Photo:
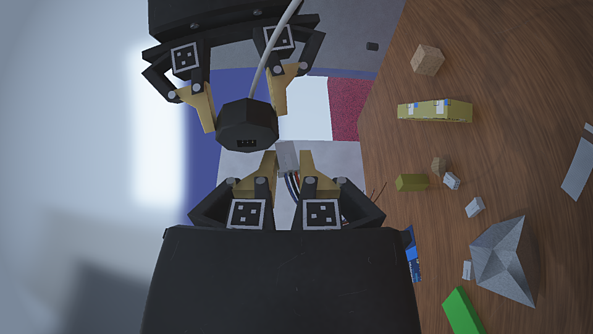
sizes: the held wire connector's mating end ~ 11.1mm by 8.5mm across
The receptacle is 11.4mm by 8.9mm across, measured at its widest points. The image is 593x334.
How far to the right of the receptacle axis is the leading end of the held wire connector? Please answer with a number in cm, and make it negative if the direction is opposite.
2.2

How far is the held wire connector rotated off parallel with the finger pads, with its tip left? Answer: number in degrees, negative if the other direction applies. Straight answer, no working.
13

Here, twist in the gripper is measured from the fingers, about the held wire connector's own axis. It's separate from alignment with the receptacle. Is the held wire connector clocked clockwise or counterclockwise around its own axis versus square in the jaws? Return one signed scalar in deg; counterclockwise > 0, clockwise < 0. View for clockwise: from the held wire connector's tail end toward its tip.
-9

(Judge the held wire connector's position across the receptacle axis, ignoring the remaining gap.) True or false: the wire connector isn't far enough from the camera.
False

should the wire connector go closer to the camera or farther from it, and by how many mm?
closer to the camera, 2 mm

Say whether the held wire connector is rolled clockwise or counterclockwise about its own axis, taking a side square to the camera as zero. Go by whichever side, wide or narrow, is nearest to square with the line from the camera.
Clockwise

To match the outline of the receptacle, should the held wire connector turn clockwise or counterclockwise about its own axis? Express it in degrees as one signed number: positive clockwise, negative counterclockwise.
2

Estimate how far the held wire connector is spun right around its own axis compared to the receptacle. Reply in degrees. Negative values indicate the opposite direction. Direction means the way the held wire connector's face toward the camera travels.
-2

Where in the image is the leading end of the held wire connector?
(283, 144)

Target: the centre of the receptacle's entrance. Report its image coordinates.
(246, 143)

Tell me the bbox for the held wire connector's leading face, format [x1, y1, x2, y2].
[273, 140, 292, 149]

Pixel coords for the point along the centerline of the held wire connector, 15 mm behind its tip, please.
(288, 167)

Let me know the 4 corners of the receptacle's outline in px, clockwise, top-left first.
(236, 140), (256, 139), (256, 146), (237, 147)

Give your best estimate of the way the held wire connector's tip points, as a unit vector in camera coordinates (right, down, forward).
[-0.22, -0.91, 0.34]

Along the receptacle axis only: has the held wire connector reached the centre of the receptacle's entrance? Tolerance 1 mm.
Yes

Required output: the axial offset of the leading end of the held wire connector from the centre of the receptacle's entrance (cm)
0.1 cm

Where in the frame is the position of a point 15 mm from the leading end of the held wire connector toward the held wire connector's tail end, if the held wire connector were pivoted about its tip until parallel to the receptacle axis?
(285, 168)

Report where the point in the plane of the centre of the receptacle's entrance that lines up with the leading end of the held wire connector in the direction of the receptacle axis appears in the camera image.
(283, 143)

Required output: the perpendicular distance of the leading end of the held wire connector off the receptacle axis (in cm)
2.2 cm
